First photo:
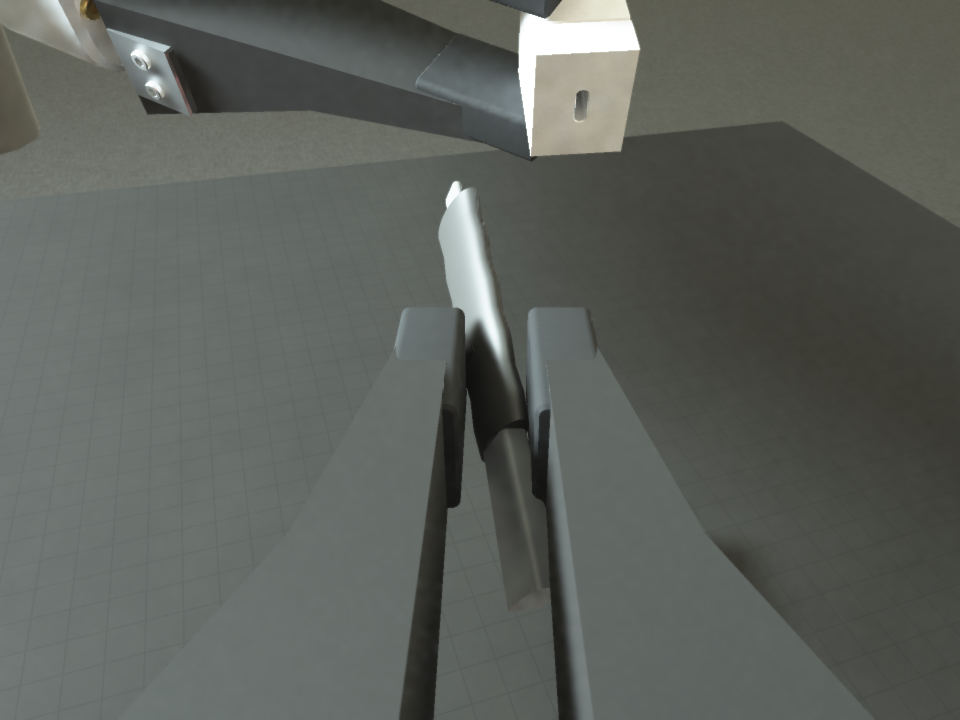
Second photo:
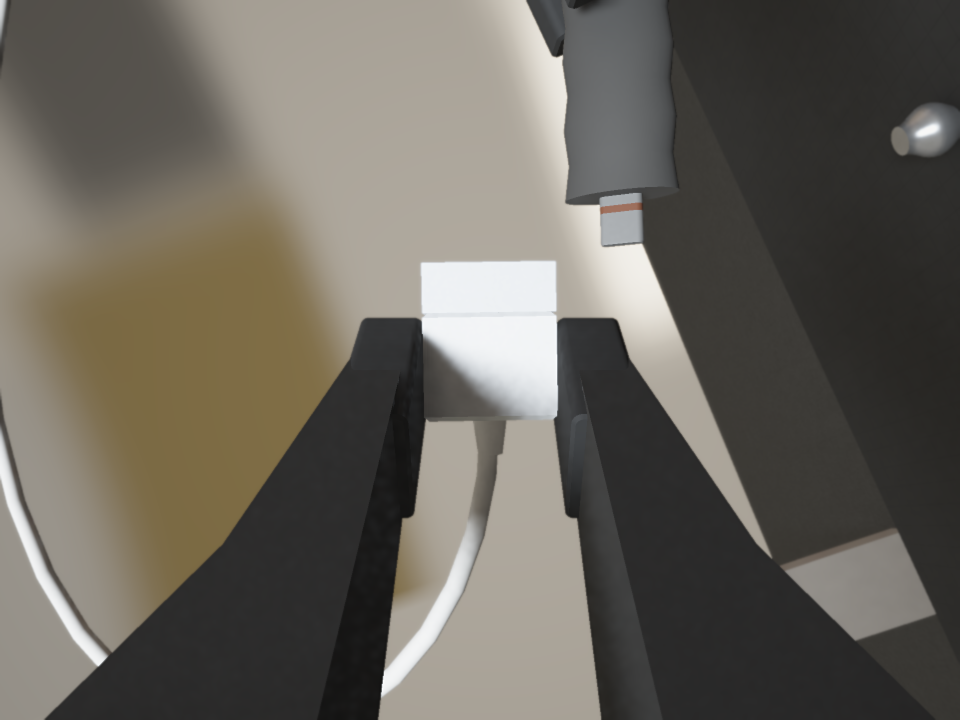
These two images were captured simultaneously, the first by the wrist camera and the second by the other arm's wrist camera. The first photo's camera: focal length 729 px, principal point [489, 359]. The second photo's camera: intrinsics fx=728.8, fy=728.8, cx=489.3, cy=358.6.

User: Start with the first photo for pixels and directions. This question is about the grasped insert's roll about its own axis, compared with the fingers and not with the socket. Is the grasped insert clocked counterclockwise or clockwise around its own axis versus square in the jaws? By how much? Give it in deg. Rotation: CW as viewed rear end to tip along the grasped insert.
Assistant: Clockwise, 22 degrees
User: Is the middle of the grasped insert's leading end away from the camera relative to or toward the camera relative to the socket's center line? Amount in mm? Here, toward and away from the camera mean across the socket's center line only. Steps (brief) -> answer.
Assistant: The first photo: tip at [453, 192], socket at [581, 106]
The second photo: tip at [622, 244], socket at [487, 268]
Let g be the gap along the axis, d the offset away from the first photo's camera, and s the offset to the right in the first photo
s ≈ -23.9 mm
In the first photo it looks 8.6 mm out along the axis: 0.65 g + 0.76 d + 0.11 s = 8.6
In the second photo it looks 2.8 mm out along the axis: 0.99 g - 0.02 d - 0.12 s = 2.8
Solving: g = 0.2 mm, d = 14.6 mm
Answer: Away, 14.6 mm
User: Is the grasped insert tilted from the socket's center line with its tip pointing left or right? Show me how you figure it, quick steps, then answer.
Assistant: Tip at [453, 192]
50 mm back along its center line: [502, 434]
If it were straight, that would be at [468, 437]
The difference has a component of 34.0 px right
At about 6.74 px/mm, that's 34.0 / 6.74 = 5.0 mm
Its rear end leans asin(5.0 / 50) = 6° that way, so its tip points left
Answer: Left
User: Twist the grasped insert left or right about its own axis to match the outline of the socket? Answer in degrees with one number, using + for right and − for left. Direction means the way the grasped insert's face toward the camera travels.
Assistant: -22
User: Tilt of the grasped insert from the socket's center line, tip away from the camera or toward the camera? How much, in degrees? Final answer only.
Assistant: Toward, 1 degree
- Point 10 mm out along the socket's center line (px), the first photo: [590, 148]
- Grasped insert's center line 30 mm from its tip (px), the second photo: [615, 28]
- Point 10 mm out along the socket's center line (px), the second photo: [486, 206]
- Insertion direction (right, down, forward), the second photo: [0.02, 1.00, 0.01]
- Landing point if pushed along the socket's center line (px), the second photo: [622, 246]
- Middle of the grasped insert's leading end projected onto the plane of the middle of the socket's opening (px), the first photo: [453, 190]
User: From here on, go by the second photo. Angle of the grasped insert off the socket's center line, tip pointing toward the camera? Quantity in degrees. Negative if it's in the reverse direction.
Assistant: 6
